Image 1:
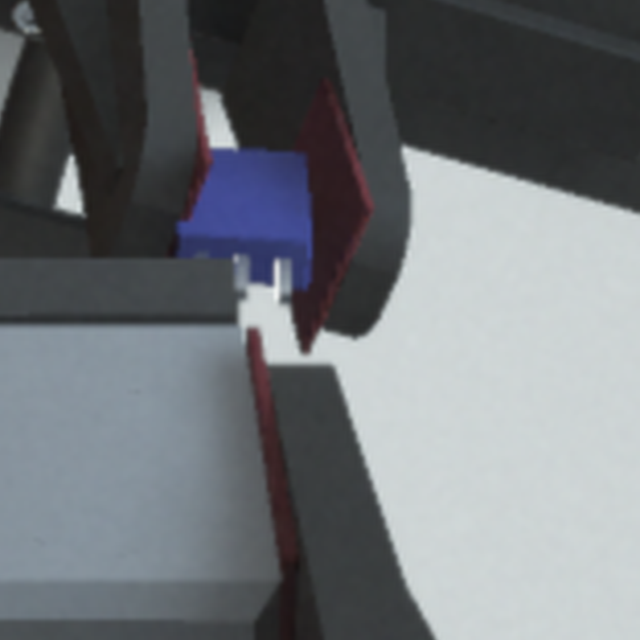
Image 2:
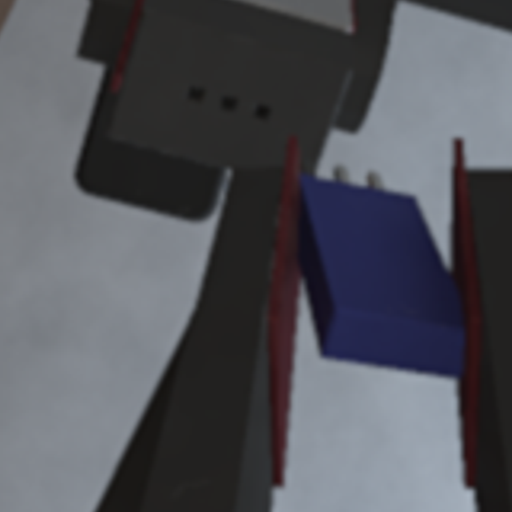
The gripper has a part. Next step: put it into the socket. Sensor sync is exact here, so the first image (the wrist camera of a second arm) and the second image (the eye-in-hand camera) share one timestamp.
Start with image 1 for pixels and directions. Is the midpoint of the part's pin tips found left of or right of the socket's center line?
Right
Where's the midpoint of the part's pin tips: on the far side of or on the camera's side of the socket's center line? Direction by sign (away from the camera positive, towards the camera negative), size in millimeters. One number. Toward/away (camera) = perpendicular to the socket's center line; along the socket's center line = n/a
-1
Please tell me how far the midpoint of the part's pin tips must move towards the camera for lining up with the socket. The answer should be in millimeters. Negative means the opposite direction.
-1
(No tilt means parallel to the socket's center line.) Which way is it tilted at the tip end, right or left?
left
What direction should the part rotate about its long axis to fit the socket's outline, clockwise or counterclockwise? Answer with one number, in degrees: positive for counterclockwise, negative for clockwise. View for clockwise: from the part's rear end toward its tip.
-3
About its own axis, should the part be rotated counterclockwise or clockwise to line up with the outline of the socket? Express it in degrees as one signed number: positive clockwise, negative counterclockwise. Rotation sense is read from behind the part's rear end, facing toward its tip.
3
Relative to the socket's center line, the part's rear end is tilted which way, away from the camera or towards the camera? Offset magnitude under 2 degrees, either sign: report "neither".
Away
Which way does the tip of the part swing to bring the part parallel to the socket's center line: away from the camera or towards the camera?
Away
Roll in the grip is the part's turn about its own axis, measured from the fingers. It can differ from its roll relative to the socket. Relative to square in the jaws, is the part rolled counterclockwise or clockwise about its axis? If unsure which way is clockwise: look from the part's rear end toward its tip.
Clockwise
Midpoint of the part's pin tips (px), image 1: (241, 295)
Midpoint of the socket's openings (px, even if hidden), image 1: (90, 340)
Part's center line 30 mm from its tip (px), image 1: (244, 185)
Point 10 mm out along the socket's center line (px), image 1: (90, 281)
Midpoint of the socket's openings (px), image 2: (228, 103)
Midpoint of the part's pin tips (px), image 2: (339, 169)
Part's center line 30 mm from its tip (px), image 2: (388, 315)
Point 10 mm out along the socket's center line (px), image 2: (222, 150)
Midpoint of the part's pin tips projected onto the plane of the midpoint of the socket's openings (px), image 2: (338, 148)
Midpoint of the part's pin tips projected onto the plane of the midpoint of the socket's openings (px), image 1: (246, 322)
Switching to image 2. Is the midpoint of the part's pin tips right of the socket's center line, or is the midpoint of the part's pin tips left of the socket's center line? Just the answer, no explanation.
Right
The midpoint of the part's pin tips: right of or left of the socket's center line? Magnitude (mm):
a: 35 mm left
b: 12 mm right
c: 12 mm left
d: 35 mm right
b
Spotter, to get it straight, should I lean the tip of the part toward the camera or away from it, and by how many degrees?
Toward the camera, 6°
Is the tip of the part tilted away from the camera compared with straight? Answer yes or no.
yes
